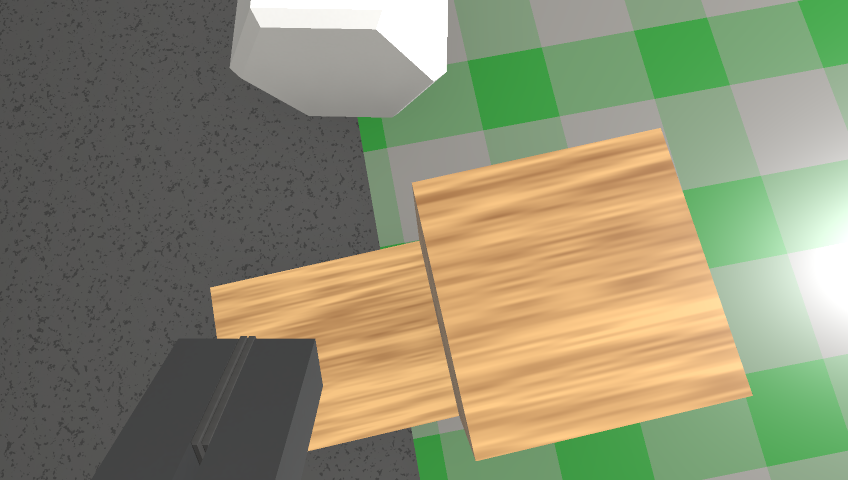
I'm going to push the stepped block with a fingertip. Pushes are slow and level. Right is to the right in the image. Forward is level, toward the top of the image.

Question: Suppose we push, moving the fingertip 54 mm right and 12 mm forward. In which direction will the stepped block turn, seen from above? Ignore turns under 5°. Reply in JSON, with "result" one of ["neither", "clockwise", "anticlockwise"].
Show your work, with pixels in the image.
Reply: The push goes from [254, 359] to [536, 296].
In the image, it goes mostly right.
The center of mass is at [495, 309]. Projected to the push's height, it's at [514, 300].
The push's line passes through the center of mass.
Pushing right, through the center of mass, slides it with almost no turn.
Answer: {"result": "neither"}

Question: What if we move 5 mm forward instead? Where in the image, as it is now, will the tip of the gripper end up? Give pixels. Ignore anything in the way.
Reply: [256, 332]
